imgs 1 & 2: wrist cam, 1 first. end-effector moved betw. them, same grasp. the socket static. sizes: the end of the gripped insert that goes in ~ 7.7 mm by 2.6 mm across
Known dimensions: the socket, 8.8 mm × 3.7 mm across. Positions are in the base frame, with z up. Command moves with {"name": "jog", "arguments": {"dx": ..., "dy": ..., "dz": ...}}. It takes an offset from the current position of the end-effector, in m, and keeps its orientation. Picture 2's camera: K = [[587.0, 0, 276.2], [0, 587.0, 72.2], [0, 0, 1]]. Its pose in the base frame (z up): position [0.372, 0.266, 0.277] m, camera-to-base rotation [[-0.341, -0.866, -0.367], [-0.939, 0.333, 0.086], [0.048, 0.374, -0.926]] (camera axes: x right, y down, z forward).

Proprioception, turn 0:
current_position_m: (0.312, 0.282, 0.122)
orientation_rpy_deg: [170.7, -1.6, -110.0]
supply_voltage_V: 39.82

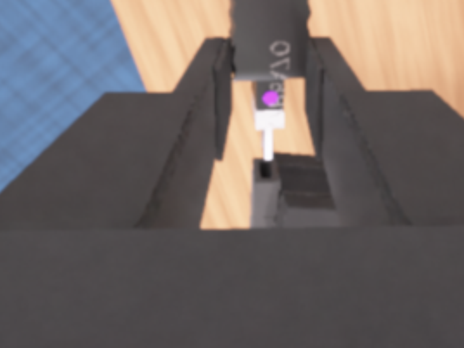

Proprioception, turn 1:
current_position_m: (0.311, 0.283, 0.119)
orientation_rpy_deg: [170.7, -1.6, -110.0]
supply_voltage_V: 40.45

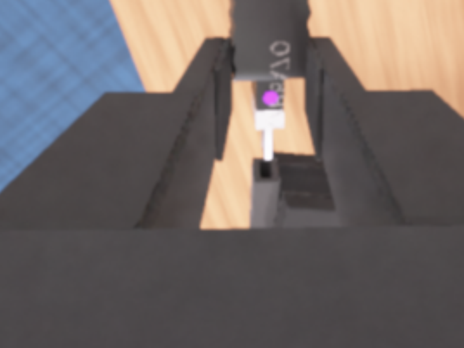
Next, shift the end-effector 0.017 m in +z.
{"name": "jog", "arguments": {"dx": 0.000, "dy": 0.000, "dz": 0.017}}
